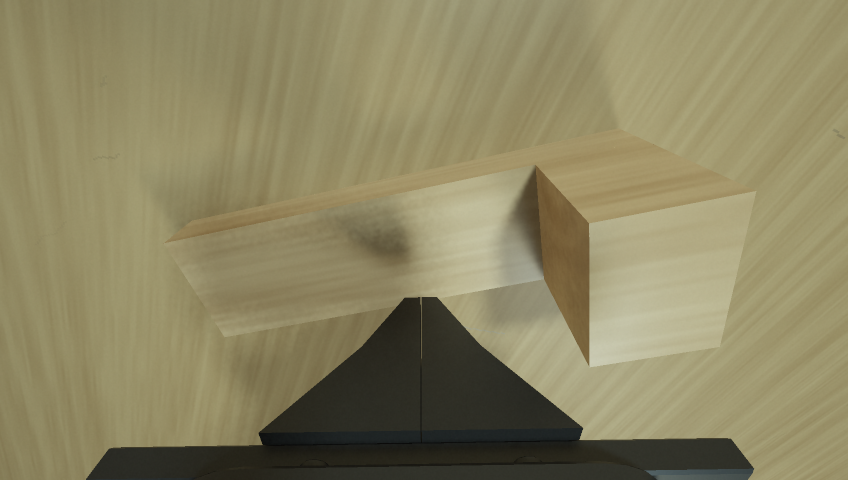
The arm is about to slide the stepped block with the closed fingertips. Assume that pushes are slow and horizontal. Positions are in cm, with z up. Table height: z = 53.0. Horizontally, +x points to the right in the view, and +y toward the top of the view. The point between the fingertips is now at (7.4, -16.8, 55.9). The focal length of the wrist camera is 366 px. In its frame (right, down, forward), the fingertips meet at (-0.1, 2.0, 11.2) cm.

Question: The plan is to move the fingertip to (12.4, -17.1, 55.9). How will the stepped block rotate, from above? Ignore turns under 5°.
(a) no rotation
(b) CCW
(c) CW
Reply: a

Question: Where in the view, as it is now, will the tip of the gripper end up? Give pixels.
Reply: (583, 313)
